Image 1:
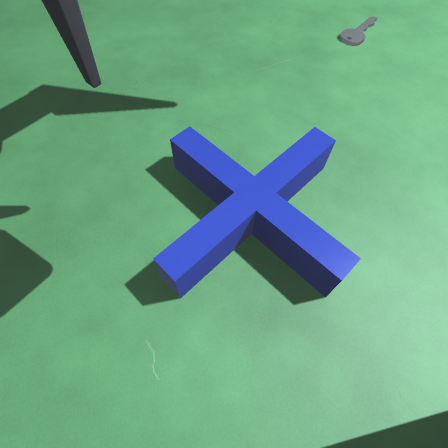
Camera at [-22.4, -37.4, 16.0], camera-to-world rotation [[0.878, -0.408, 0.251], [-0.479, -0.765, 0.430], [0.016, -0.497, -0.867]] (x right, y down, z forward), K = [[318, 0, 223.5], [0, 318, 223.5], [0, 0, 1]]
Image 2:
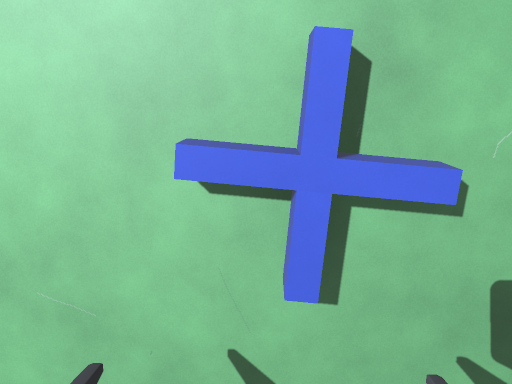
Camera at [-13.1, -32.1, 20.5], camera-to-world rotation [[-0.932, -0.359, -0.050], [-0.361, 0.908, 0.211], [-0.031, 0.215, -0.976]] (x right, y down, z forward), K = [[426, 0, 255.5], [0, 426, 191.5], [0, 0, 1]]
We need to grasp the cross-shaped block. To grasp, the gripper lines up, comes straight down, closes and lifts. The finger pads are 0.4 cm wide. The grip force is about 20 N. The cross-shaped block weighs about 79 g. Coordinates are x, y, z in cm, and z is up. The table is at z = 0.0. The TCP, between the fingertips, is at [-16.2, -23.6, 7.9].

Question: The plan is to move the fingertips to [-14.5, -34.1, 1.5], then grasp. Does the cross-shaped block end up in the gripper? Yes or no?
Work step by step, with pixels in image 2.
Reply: Open fingertips: [191, 62] and [444, 66]
Their height above the table: 1.5 cm
Way in: clear.
The fingers overlap it by 1.0 cm from their tips.
Width at the pads: 1.4 cm
Once gripped, the pads press on it head-on.
Weight: about 79 g
Center of mass: [313, 169], 4.6 cm horizontally from the middle of where it's gripped
The pads can hold that.
Answer: Yes
